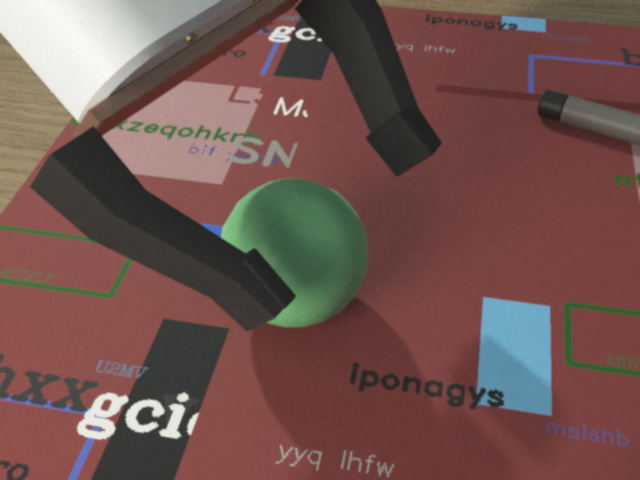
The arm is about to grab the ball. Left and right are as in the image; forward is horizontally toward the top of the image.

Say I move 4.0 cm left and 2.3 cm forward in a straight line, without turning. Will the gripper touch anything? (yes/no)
no
